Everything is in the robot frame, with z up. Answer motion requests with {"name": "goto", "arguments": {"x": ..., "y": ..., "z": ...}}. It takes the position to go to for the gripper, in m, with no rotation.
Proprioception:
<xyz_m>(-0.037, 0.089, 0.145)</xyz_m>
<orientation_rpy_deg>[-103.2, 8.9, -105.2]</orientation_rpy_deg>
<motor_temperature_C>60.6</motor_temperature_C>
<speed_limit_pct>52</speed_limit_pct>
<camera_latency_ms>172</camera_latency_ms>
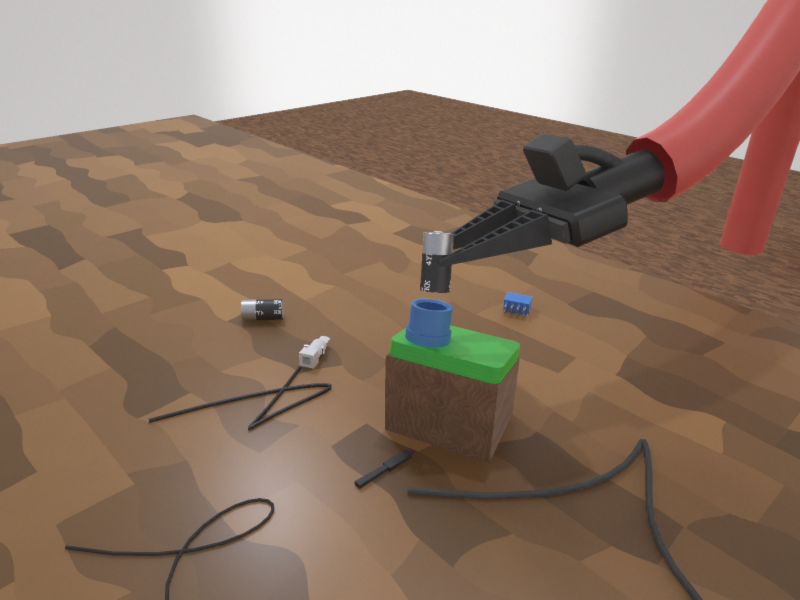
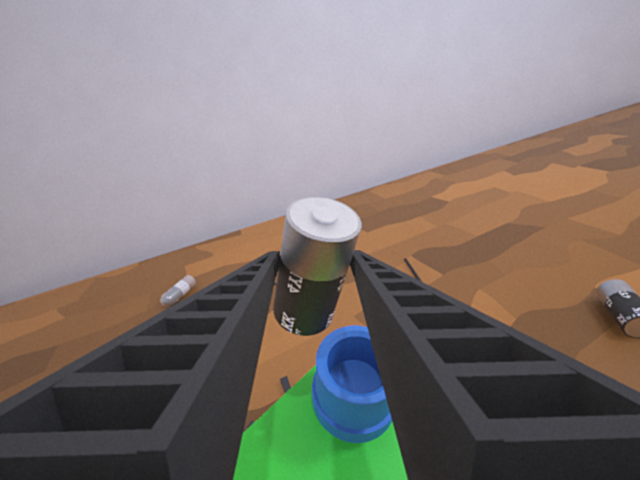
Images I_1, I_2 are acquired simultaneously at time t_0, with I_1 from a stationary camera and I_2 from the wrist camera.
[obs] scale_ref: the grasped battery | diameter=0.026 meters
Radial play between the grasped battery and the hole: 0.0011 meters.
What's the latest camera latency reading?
172 ms
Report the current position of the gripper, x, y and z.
(-0.037, 0.089, 0.145)
